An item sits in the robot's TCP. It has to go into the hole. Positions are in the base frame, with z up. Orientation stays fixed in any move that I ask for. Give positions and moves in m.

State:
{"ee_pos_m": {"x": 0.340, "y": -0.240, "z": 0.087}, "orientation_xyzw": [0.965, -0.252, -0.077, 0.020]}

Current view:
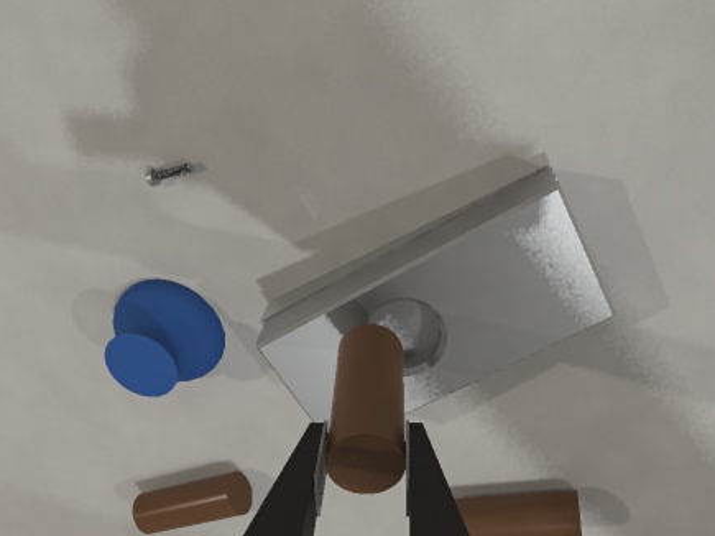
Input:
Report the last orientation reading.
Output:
[0.965, -0.252, -0.077, 0.020]

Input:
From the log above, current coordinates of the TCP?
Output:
{"x": 0.340, "y": -0.240, "z": 0.087}
